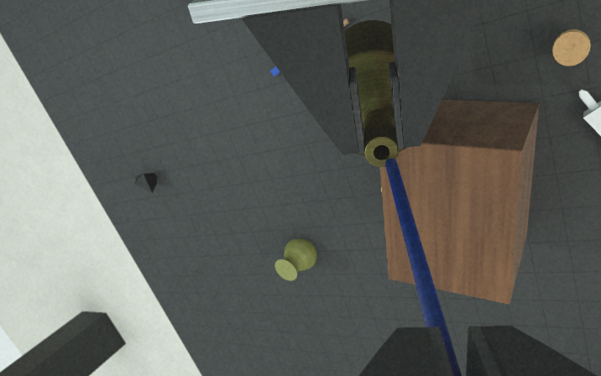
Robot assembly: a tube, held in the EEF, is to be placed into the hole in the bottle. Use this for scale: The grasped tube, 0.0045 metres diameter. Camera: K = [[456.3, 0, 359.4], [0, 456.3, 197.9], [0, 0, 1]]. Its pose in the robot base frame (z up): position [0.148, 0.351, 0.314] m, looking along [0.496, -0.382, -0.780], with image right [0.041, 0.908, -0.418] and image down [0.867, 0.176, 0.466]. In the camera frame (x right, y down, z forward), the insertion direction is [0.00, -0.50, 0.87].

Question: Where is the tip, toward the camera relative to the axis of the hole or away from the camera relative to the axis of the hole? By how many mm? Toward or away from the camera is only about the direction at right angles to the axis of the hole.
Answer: 4.7 mm away

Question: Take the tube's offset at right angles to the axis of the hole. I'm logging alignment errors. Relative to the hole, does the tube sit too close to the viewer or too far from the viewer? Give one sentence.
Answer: It sits too far from the viewer.
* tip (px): (391, 163)

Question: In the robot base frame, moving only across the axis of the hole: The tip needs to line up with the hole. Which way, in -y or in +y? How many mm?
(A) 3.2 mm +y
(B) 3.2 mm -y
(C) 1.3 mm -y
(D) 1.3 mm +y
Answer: B

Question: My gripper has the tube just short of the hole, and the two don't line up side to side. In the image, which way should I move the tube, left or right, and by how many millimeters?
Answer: Left, 3.0 mm

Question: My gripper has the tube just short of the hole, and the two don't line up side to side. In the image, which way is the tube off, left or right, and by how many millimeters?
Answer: Right, 3.0 mm
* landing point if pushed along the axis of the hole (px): (391, 162)

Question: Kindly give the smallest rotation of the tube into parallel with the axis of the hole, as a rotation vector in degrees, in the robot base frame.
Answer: [4, -2, 1]

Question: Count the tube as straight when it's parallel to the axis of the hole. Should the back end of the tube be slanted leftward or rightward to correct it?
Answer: It should be slanted leftward.

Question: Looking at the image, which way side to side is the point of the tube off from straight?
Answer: Left

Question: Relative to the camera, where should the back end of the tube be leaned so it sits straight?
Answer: Toward the camera
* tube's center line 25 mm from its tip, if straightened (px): (395, 196)

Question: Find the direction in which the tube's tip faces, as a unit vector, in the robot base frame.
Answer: [-0.04, -0.48, -0.88]
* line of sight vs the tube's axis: 29°

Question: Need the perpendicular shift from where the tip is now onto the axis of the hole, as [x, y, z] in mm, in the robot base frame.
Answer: [-4.4, -3.2, 1.5]
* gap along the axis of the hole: 0.7 mm
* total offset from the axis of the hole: 5.6 mm
